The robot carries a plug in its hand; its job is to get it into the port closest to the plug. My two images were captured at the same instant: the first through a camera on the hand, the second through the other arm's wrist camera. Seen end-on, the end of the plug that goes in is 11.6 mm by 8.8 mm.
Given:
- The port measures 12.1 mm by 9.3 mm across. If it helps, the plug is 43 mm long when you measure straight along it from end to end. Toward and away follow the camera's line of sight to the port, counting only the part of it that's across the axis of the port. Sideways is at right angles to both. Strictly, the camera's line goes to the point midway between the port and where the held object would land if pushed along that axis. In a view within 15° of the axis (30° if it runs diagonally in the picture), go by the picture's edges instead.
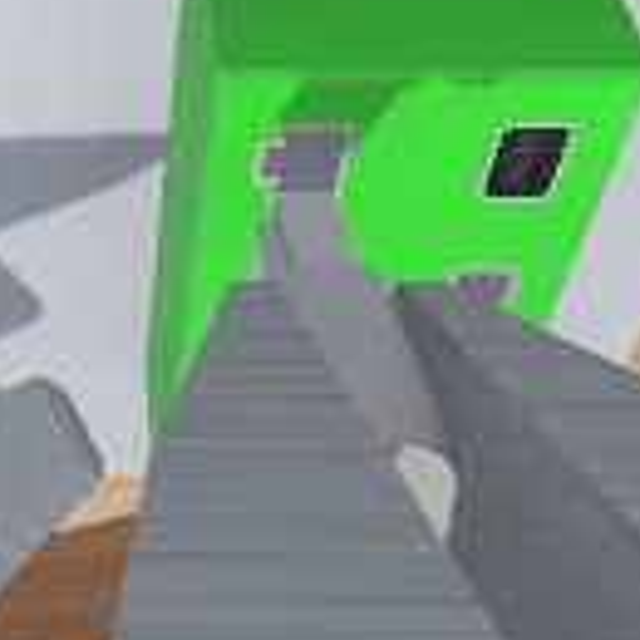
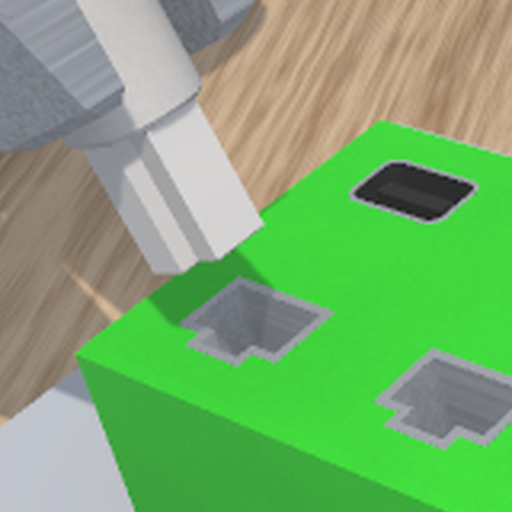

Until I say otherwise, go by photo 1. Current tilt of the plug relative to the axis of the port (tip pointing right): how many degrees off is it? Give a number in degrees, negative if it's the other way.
-5
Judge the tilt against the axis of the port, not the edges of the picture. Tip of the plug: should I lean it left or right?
Right.
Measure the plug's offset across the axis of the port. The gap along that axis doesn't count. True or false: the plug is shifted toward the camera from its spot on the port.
True
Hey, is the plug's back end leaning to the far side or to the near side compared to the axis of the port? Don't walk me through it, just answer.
Near side
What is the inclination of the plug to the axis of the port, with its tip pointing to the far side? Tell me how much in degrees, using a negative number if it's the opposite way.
19
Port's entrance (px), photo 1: [310, 163]
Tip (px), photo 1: [299, 239]
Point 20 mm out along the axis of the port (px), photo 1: [337, 299]
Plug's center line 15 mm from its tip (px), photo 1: [325, 315]
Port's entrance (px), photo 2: [256, 318]
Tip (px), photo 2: [208, 245]
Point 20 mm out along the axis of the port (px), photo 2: [209, 163]
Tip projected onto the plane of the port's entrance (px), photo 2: [236, 334]
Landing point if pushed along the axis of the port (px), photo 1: [286, 162]
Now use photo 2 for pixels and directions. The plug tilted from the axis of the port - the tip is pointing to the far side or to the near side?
Near side
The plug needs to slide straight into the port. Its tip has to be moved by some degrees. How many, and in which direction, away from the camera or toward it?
16 degrees, away from the camera.
